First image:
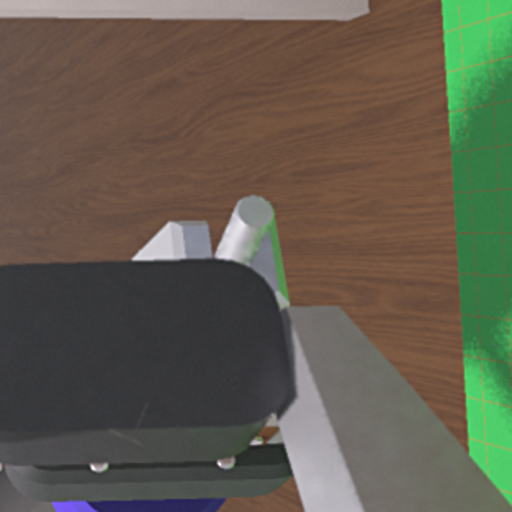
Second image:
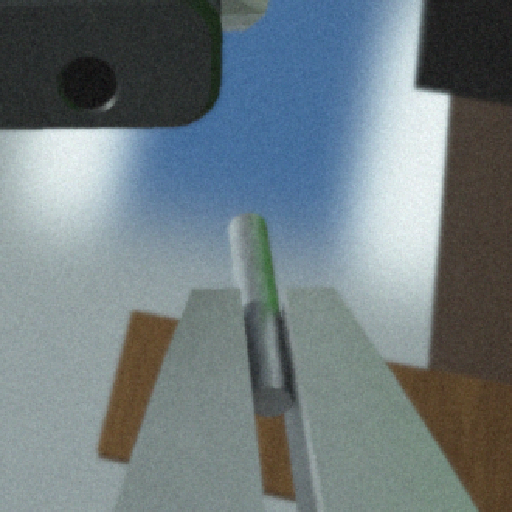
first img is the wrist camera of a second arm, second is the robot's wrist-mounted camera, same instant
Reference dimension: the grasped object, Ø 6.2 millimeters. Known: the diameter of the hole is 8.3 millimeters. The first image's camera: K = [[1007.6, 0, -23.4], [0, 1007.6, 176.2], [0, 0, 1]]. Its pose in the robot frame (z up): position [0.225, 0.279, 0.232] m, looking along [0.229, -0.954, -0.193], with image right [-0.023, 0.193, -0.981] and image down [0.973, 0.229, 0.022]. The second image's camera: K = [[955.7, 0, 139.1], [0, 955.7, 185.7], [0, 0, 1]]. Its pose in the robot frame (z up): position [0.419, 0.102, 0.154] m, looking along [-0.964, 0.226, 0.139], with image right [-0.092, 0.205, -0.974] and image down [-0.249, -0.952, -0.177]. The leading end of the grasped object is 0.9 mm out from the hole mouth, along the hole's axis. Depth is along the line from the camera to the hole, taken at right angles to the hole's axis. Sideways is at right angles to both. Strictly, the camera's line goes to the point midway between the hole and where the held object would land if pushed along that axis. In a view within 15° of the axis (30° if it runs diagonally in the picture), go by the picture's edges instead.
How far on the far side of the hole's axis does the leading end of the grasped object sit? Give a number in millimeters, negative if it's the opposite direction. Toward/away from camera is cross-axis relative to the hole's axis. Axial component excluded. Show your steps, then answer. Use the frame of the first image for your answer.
The first image: leading end at (255, 212), hole at (117, 367)
The second image: leading end at (247, 226), hole at (88, 85)
Let g be the gap along the axis, d the offset away from the first image's camera, and s the offset to the right in the first image
s ≈ 11.4 mm
In the first image it looks -29.7 mm out along the axis: 0.33 g - 0.94 d + 0.11 s = -29.7
In the second image it looks 18.9 mm out along the axis: 0.46 g + 0.73 d - 0.5 s = 18.9
Solving: g = 0.8 mm, d = 33.2 mm
So: 33.2
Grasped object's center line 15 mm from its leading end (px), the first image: (237, 248)
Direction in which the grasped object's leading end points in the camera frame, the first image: [-0.04, -0.46, -0.89]
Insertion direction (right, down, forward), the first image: [-0.04, -0.49, -0.87]
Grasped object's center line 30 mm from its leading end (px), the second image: (264, 361)
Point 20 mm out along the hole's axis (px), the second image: (79, 155)
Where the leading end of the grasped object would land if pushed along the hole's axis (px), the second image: (247, 223)
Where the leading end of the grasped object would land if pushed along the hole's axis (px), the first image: (256, 209)

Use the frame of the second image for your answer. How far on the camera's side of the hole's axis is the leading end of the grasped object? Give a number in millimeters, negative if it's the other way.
-25.7

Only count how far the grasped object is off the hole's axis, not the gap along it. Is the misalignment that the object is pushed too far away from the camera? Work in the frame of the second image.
Yes
